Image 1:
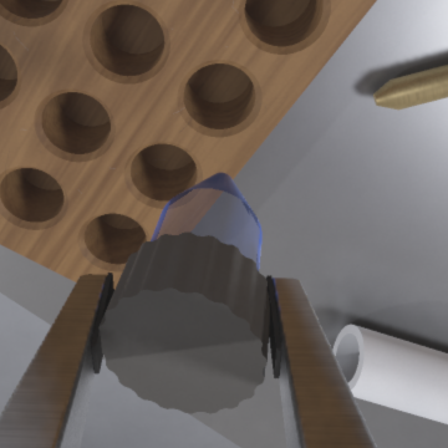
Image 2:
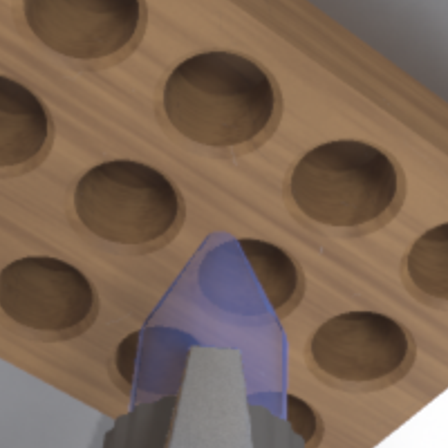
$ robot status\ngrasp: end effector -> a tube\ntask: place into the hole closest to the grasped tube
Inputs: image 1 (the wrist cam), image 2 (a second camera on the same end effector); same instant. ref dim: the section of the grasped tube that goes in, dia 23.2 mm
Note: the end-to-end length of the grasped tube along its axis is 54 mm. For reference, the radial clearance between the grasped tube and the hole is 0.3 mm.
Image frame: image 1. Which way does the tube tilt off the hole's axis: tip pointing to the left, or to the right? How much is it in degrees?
8 deg right
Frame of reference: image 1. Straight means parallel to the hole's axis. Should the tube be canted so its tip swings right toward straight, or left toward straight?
Left
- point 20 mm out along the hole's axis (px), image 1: x=220, y=127
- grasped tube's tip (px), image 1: x=221, y=182
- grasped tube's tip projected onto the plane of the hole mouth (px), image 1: x=219, y=107
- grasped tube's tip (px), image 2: x=220, y=242
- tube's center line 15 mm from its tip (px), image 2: x=215, y=312
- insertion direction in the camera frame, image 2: [0.03, -0.49, 0.87]
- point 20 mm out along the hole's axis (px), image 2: x=212, y=158
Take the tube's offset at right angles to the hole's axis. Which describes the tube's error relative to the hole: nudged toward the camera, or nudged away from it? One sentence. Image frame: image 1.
It's nudged away from the camera.
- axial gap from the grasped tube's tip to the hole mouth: 45.4 mm
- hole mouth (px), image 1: x=219, y=99
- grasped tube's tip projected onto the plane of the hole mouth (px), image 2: x=231, y=106
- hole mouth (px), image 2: x=218, y=105
